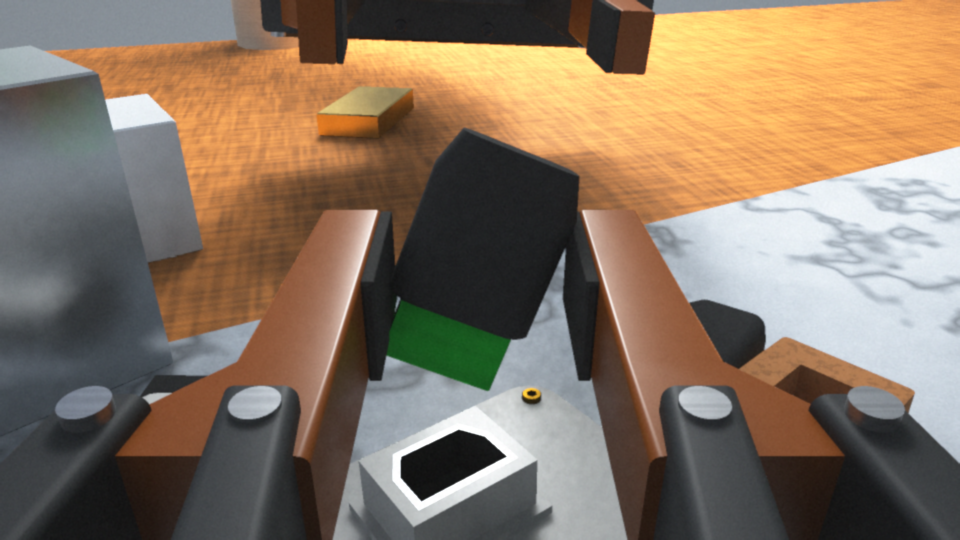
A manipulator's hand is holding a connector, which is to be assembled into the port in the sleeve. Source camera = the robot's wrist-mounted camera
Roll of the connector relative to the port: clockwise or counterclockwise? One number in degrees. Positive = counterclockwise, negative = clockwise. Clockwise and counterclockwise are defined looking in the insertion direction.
-36
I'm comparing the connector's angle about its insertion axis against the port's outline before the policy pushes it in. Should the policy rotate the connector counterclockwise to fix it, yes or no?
Yes.
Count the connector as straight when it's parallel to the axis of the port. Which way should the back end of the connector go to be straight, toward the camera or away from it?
Toward the camera, by 12°.
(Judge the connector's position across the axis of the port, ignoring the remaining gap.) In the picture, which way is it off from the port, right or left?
left
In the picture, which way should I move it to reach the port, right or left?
right
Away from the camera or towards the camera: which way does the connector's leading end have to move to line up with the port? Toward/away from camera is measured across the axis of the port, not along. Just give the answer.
Away
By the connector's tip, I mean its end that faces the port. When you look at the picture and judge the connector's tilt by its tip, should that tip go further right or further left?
The tip should go further right.
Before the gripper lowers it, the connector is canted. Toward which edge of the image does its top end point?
Right
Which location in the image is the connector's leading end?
x=435, y=360
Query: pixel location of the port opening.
x=447, y=460
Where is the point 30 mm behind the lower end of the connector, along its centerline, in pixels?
x=509, y=178
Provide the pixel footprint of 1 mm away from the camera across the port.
4.1
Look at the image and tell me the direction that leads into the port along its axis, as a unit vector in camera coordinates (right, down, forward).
[0.02, 0.89, 0.46]
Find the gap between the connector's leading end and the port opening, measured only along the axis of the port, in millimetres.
22.1 mm
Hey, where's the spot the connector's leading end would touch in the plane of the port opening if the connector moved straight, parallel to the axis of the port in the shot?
x=442, y=469
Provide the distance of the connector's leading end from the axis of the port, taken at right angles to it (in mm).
2.4 mm
